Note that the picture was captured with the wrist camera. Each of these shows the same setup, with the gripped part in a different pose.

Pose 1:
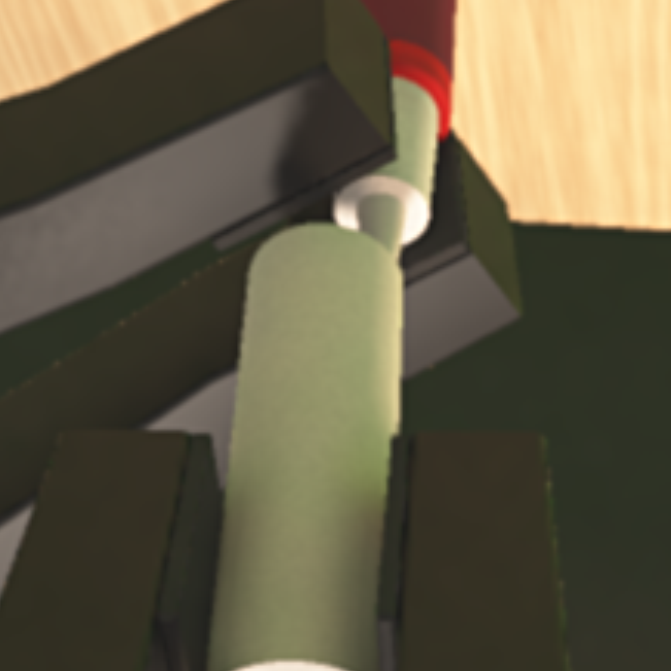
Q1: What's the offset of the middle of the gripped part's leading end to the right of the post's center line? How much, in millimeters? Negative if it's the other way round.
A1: -4.2
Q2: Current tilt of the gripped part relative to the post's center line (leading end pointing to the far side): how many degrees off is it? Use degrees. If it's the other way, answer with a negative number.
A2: 1.6
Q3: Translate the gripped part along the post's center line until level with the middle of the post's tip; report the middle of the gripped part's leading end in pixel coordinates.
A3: [326, 277]
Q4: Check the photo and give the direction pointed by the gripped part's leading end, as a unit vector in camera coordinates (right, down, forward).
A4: [-0.02, -0.77, 0.64]

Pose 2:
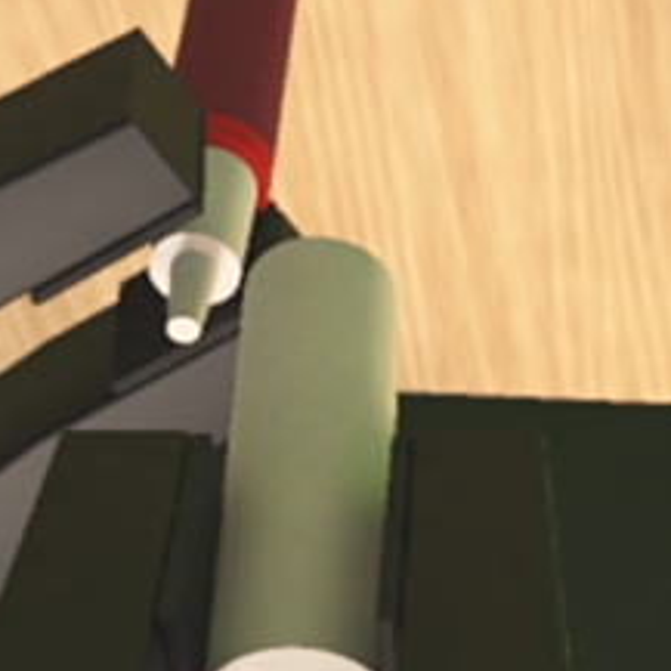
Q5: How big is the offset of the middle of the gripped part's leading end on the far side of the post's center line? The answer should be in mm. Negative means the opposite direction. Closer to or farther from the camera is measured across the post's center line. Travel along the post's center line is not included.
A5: -7.9
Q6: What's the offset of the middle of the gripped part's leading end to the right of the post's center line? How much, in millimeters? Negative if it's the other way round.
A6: 11.2
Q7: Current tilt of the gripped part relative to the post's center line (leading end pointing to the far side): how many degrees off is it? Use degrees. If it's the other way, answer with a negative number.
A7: -1.2
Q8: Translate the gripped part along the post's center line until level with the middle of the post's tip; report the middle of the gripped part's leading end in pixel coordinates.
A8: [322, 280]
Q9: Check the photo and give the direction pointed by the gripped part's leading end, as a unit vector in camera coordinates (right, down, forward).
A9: [-0.04, -0.73, 0.68]

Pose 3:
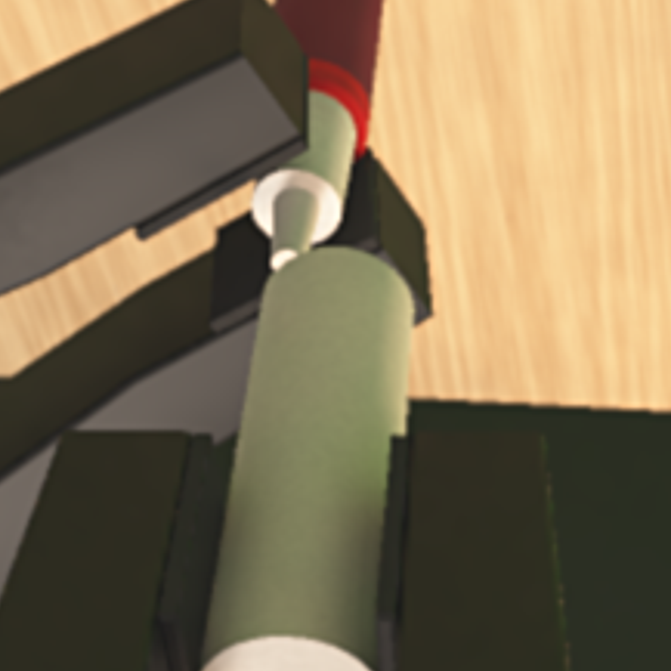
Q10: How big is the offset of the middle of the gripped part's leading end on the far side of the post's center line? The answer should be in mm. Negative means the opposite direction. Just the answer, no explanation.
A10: -2.4
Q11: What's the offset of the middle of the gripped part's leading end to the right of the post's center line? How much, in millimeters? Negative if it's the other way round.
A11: 4.9
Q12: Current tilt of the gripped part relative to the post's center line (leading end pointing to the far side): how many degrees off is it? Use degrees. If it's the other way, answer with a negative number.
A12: 0.1
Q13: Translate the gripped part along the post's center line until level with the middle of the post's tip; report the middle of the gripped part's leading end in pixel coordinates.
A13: [345, 250]
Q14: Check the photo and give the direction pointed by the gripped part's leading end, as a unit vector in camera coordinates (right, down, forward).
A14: [0.00, -0.70, 0.72]

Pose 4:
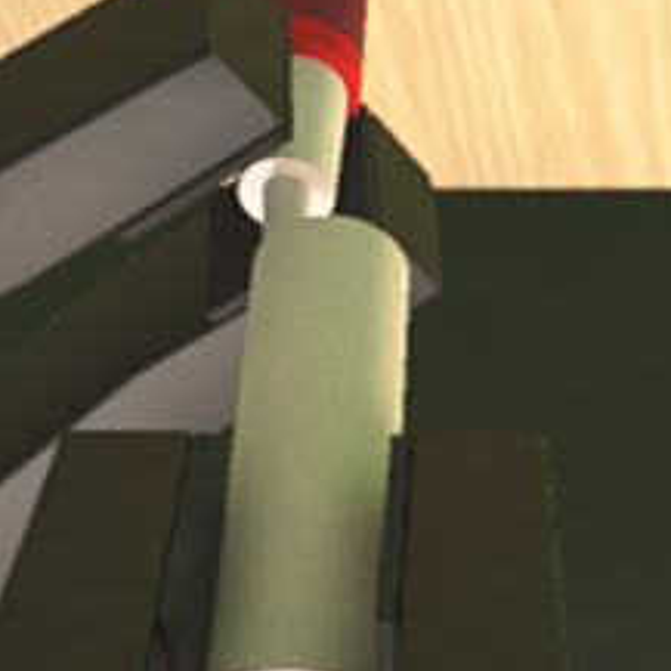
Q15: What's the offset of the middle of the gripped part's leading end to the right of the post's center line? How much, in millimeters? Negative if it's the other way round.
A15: 4.3
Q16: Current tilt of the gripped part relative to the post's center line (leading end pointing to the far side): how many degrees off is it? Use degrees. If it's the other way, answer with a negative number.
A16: 0.0
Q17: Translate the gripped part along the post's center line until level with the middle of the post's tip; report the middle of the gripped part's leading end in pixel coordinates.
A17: [331, 268]
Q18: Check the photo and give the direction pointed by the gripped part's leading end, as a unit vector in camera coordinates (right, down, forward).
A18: [-0.01, -0.80, 0.60]

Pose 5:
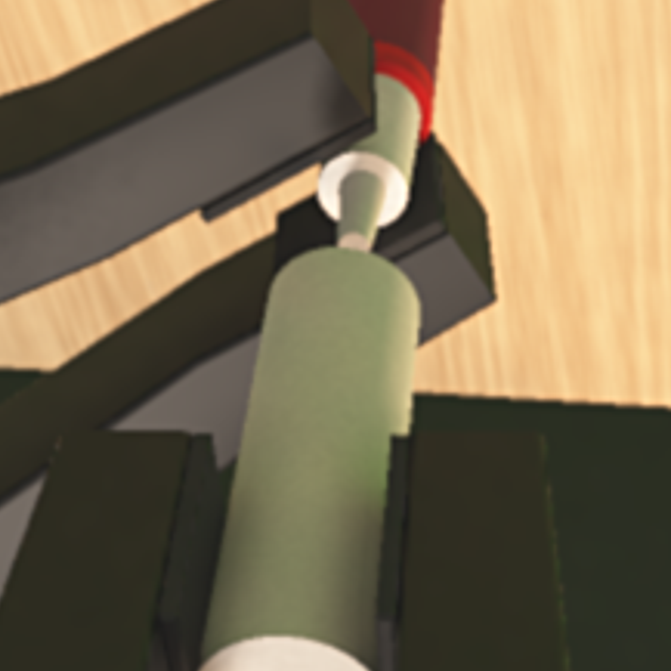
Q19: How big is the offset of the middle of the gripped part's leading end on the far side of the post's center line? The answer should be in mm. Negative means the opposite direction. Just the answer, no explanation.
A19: 0.5
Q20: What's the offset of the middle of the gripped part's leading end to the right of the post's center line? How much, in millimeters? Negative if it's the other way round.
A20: -0.1
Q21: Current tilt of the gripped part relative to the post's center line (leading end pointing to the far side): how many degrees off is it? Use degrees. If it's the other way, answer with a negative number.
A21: 0.2
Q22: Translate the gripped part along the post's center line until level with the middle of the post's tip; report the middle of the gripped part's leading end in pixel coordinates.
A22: [352, 250]
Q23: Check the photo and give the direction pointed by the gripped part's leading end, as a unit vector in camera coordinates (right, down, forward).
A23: [0.01, -0.70, 0.72]

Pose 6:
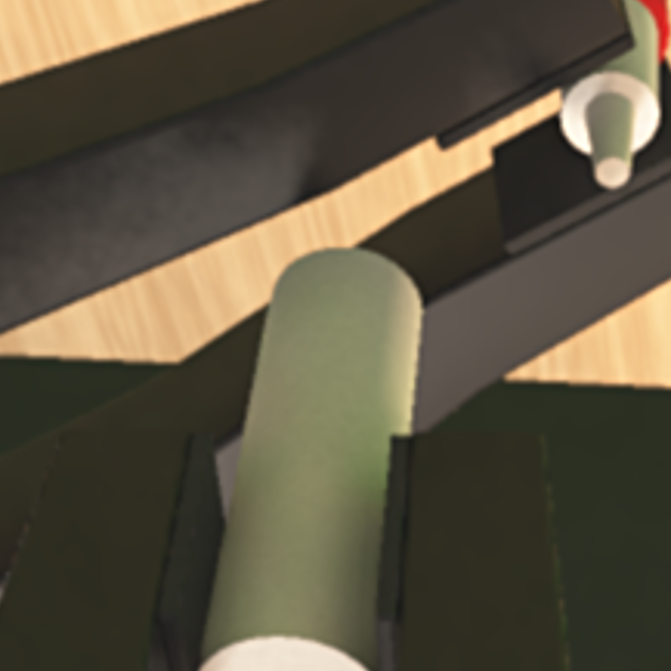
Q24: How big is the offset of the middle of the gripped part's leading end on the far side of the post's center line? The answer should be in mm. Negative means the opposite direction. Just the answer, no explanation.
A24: 14.0
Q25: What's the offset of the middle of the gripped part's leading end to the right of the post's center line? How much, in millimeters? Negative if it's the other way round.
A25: -21.7
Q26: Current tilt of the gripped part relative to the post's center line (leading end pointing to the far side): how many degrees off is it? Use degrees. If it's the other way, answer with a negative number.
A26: 0.0
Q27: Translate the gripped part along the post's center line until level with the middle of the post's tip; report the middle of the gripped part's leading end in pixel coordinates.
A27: [347, 298]
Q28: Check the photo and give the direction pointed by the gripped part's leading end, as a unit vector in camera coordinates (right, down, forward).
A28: [0.02, -0.70, 0.72]

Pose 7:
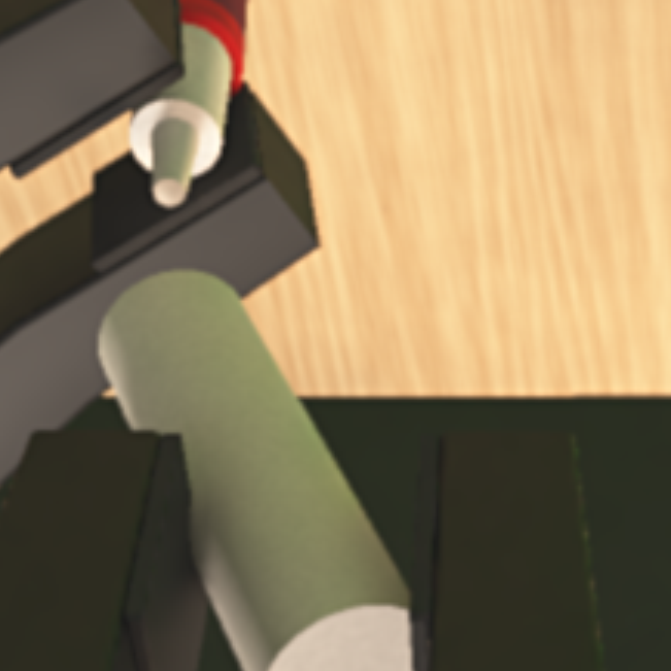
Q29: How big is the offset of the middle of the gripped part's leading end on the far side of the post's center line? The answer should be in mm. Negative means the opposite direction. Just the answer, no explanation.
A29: 5.8
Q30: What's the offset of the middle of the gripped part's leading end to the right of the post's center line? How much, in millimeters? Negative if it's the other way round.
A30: 1.5
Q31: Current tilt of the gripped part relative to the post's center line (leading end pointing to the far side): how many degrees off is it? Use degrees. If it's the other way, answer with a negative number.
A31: 6.3
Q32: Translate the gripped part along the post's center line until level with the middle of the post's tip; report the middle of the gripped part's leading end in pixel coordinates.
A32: [181, 248]
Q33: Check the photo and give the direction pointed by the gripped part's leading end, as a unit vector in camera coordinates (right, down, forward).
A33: [-0.41, -0.61, 0.68]
